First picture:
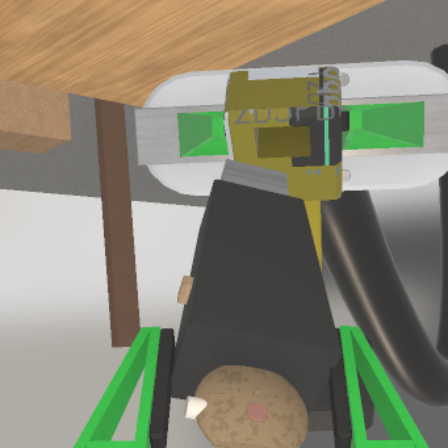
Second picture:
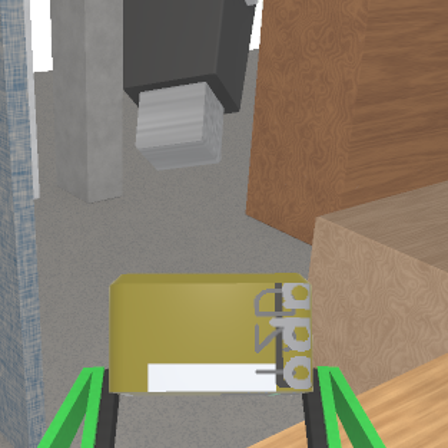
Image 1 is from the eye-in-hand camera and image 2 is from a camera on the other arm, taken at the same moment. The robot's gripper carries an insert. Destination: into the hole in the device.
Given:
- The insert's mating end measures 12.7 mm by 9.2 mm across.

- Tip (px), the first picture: [250, 183]
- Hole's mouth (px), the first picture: [282, 142]
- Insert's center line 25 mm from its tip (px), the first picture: [250, 262]
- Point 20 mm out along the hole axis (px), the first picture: [281, 203]
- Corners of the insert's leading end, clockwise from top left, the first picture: [227, 159], [284, 172], [272, 206], [216, 193]
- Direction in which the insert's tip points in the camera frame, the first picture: [0.00, -0.70, 0.71]
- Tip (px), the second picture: [178, 156]
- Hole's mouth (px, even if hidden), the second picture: [208, 294]
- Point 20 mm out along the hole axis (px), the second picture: [208, 171]
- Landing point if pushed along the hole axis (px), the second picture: [178, 304]
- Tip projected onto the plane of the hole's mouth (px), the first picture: [255, 99]

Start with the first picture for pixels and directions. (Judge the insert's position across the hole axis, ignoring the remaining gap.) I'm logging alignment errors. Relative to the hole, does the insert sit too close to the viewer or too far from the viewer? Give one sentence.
It sits too close to the viewer.

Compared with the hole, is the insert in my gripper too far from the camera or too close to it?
It's too close to the camera.

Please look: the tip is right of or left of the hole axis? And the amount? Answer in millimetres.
6.7 mm left

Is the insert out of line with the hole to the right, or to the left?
left

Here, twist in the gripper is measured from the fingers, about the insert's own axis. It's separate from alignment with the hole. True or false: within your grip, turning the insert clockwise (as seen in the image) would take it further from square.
True

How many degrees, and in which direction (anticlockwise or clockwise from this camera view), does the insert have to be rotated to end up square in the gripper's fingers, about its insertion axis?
16.0°, anticlockwise

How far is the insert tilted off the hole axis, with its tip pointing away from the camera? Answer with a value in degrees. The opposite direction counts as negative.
9.8

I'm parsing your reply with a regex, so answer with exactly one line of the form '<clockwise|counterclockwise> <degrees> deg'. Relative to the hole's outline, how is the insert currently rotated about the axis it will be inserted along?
clockwise 21.1 deg

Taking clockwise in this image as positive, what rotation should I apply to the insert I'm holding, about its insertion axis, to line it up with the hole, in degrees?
-21.1°

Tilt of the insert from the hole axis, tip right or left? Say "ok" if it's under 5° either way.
ok
